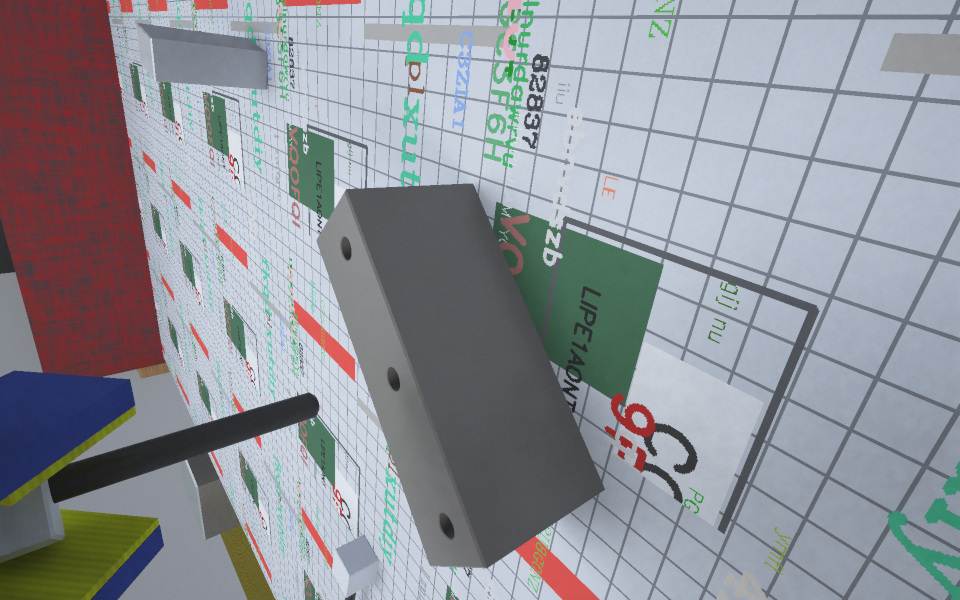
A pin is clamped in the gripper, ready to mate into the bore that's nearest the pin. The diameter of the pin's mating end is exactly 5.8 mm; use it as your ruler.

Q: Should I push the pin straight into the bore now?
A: Yes. It's lined up and straight, so guide it straight in.
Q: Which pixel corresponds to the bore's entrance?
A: x=392, y=379
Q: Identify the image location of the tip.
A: x=316, y=403
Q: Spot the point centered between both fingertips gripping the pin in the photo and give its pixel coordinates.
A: x=94, y=462
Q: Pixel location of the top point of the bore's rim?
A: x=389, y=367
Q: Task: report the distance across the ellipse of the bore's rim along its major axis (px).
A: 25 px
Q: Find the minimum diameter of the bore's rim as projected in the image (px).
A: 11 px
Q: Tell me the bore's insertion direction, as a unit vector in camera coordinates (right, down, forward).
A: [0.77, -0.18, 0.62]
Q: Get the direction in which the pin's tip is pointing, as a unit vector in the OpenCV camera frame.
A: [0.77, -0.18, 0.62]
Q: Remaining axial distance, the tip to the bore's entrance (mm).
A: 20 mm
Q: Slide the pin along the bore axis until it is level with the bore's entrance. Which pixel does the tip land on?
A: x=392, y=379
